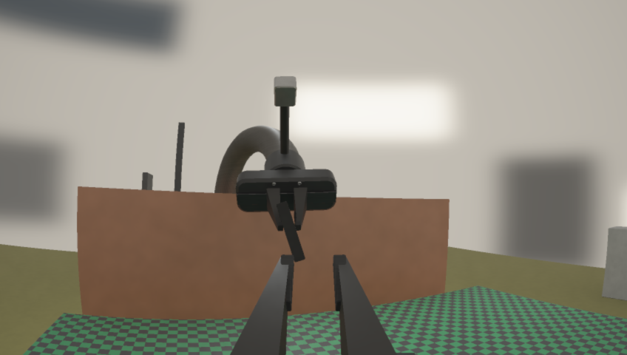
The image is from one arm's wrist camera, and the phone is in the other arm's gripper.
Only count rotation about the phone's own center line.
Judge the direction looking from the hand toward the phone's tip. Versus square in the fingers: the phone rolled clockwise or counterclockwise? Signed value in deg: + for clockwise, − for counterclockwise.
+16
